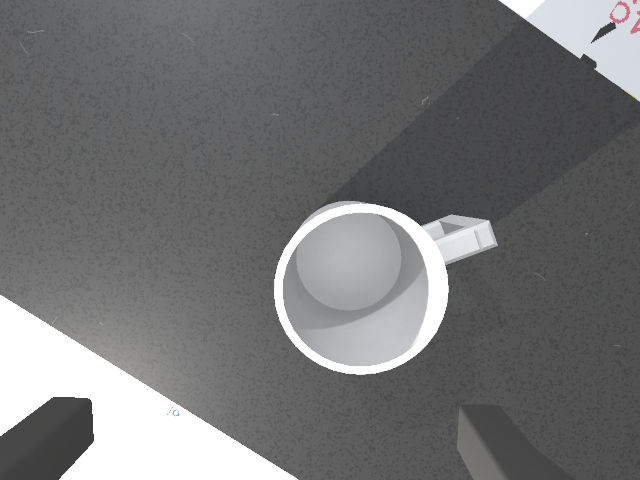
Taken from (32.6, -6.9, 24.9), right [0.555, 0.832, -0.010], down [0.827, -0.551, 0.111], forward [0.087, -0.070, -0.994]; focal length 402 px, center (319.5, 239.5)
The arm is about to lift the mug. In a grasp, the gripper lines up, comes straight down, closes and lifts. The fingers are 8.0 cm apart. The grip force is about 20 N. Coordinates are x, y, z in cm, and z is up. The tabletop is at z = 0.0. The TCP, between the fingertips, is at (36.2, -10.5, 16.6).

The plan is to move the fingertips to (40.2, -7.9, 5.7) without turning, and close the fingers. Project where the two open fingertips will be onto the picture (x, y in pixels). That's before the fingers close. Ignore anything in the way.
(310, 334) and (472, 337)

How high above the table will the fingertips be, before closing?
5.7 cm

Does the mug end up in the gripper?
No
